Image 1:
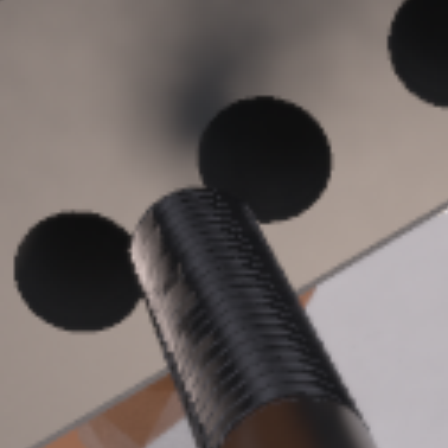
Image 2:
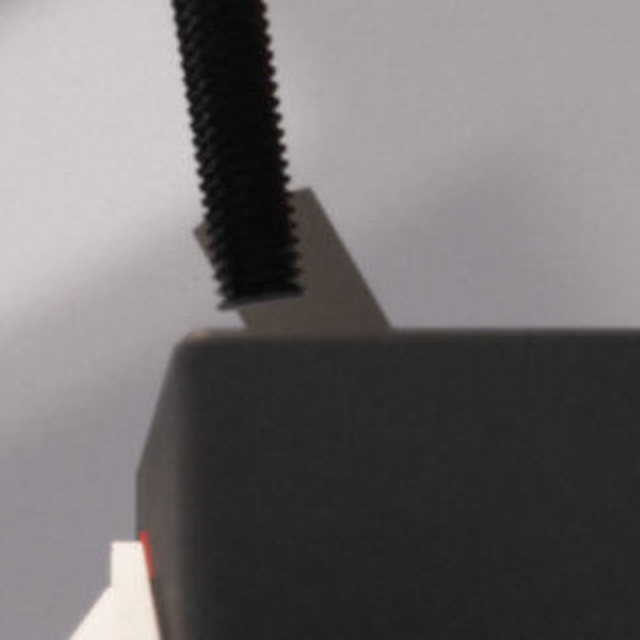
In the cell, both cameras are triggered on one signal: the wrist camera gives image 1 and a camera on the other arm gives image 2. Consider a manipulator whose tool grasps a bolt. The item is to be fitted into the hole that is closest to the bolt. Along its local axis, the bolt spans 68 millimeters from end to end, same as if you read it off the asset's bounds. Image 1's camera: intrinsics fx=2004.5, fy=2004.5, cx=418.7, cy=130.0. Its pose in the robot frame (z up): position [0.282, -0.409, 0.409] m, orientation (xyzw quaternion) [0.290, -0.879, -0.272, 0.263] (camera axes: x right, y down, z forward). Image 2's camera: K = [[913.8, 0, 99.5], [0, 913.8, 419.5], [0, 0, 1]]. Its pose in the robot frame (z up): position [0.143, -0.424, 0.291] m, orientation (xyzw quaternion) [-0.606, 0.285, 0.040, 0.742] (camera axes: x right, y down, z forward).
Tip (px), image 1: (195, 245)
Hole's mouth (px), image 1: (264, 160)
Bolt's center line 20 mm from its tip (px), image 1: (246, 361)
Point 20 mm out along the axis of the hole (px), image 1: (243, 257)
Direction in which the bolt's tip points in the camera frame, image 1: [-0.27, -0.32, 0.91]
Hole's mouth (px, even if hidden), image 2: (269, 415)
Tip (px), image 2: (262, 304)
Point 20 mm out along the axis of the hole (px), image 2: (262, 223)
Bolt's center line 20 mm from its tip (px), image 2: (234, 114)
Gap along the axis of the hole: 12.9 mm
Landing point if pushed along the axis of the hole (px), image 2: (266, 424)
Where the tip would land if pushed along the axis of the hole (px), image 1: (212, 184)
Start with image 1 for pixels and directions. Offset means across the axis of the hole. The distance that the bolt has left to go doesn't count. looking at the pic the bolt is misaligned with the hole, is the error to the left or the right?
to the left
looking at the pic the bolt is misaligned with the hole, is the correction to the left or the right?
to the right
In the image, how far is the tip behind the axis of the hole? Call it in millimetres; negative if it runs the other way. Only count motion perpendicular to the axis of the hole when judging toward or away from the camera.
3.0
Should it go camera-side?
Yes.
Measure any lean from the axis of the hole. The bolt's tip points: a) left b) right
a
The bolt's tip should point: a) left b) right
b
